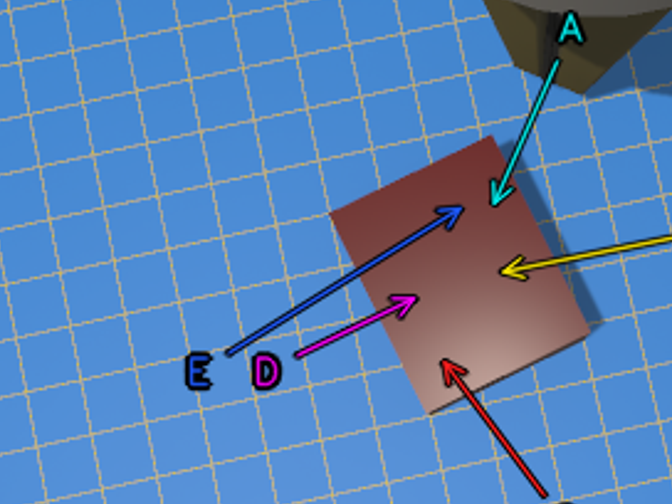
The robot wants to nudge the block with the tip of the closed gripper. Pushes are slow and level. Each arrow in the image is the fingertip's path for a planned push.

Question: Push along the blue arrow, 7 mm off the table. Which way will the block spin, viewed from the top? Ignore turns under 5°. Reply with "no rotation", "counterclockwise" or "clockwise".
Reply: clockwise
